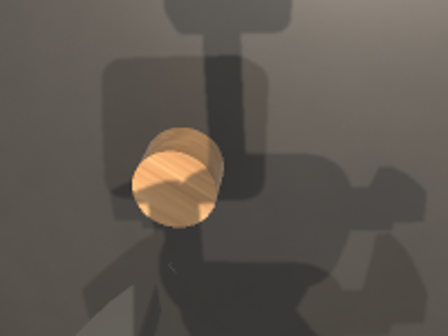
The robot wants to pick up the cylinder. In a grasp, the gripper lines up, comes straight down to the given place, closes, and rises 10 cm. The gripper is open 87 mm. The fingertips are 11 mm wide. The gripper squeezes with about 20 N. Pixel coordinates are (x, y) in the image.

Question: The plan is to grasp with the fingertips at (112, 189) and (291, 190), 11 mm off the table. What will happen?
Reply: It's held firmly, and lifts cleanly.
